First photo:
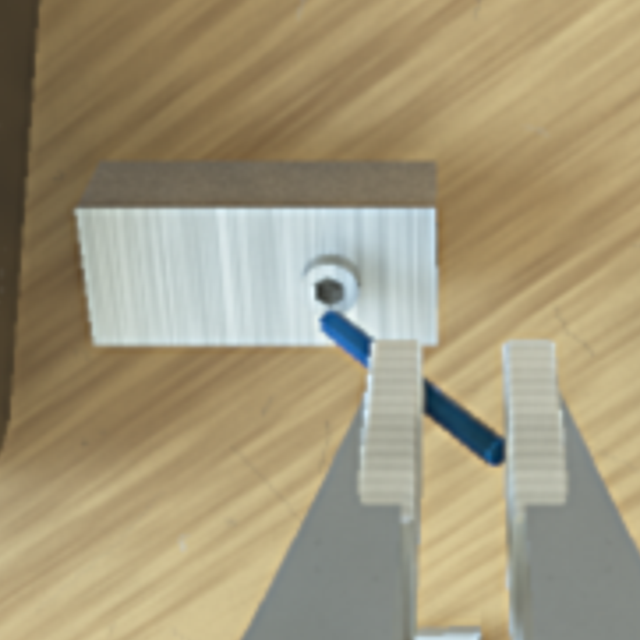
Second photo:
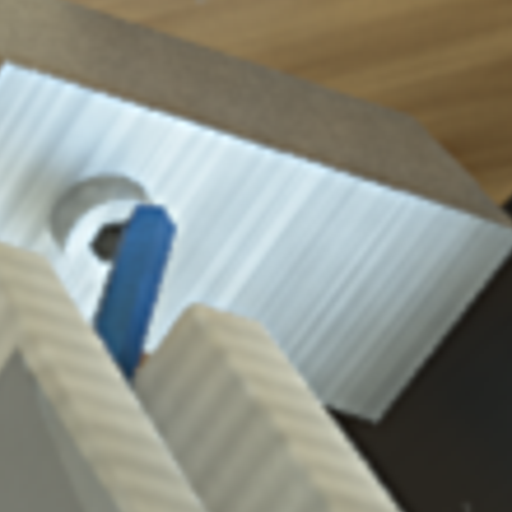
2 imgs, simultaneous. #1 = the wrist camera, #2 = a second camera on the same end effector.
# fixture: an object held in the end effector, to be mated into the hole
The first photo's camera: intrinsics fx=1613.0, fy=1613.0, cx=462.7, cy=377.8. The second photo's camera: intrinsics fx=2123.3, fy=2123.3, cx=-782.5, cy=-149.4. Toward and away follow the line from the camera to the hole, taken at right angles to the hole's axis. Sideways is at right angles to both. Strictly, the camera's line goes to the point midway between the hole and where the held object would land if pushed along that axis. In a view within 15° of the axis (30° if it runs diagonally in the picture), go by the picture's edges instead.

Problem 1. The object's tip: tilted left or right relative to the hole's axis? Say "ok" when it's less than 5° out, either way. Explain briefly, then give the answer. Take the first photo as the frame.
Tip at (329, 320)
30 mm back along its center line: (447, 413)
If it were straight, that would be at (311, 440)
The difference has a component of 131.2 px right
At about 8.34 px/mm, that's 131.2 / 8.34 = 15.7 mm
Its back end leans asin(15.7 / 30) = 32° that way, so its tip points left
Answer: Left
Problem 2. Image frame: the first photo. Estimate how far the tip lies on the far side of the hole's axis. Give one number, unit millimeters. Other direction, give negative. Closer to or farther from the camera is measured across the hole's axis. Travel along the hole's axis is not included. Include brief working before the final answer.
The first photo: tip at (329, 320), hole at (329, 291)
The second photo: tip at (151, 223), hole at (117, 241)
Let g be the gap along the axis, d the offset away from the first photo's camera, and s the offset to the right in the first photo
s ≈ 0.6 mm
In the first photo it looks 3.9 mm out along the axis: 0.46 g + 0.89 d = 3.9
In the second photo it looks 0.0 mm out along the axis: 0.69 g - 0.28 d - 0.67 s = 0.0
Solving: g = 2.0 mm, d = 3.4 mm
Answer: 3.4
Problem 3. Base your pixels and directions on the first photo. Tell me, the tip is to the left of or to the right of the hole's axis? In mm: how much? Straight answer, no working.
Right, 0.6 mm
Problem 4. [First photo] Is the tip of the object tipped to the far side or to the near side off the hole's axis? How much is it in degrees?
Far side, 8°
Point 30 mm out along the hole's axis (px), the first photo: (310, 407)
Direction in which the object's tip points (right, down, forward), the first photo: [-0.54, -0.40, 0.74]
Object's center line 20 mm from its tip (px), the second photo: (116, 336)
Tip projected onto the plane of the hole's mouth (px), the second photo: (140, 207)
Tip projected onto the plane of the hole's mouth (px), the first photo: (330, 313)
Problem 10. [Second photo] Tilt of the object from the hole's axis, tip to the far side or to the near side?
Far side
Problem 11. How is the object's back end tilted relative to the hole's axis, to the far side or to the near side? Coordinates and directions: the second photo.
Near side
